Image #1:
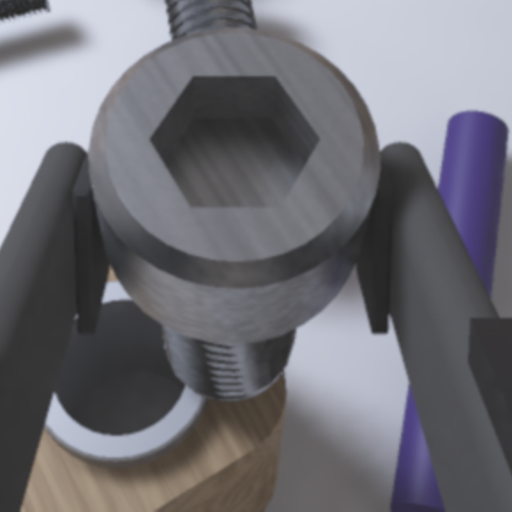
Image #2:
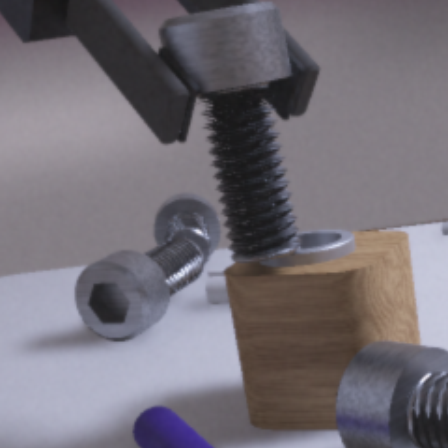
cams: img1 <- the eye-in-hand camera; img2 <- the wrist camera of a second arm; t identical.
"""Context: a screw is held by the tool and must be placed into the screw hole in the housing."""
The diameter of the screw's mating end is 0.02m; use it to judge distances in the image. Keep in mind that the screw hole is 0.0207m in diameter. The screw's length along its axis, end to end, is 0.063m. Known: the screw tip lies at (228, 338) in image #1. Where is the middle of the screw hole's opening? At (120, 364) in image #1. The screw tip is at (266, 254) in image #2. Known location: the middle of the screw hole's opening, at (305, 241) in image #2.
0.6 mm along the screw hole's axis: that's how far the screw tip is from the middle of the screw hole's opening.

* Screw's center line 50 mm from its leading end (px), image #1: (233, 192)
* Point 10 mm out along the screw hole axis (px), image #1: (115, 339)
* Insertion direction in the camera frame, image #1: [0.00, 0.62, 0.78]
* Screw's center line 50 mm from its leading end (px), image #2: (227, 62)
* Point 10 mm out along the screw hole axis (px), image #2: (300, 205)
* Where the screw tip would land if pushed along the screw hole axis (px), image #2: (266, 256)
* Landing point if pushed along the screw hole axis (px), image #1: (228, 340)
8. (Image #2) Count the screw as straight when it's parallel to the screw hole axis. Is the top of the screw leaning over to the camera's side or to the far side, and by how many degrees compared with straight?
To the far side, 1.9 degrees.
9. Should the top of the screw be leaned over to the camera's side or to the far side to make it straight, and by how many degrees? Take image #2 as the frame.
To the camera's side, 1.9 degrees.
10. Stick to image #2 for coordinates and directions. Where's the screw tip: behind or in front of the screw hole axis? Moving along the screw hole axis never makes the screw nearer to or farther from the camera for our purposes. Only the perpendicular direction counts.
In front
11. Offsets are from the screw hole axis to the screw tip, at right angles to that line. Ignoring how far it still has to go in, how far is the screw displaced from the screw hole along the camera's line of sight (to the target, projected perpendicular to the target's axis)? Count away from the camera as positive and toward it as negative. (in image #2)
-12.4 mm
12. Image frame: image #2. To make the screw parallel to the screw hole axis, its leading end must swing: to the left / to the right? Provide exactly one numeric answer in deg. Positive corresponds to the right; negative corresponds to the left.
-2.3
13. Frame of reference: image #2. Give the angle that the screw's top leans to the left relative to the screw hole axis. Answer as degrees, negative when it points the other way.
2.3
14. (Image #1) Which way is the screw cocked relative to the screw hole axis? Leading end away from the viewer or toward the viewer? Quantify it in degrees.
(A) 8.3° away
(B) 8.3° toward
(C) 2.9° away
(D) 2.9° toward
C
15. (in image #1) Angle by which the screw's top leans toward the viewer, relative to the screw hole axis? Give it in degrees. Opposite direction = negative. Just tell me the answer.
2.9
